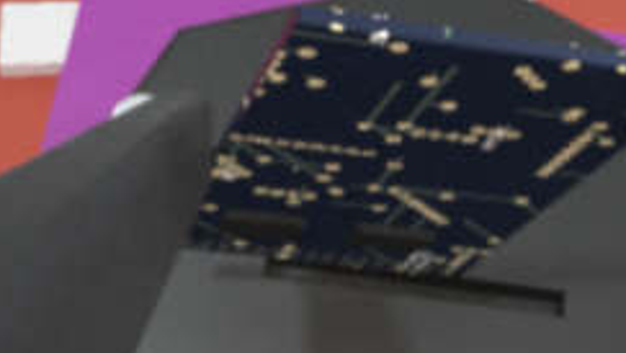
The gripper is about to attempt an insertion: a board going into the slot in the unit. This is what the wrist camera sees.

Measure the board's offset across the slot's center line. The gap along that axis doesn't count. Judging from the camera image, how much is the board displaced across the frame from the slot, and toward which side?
11.9 mm toward the left
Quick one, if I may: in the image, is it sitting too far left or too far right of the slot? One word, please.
left
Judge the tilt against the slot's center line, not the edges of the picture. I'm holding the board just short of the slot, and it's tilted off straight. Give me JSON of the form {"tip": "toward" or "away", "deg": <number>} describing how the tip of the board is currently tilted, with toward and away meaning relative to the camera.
{"tip": "toward", "deg": 2}
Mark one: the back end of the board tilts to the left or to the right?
right
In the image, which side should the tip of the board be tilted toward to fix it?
Right
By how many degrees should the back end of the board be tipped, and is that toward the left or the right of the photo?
14°, toward the left.
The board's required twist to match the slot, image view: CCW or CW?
CW
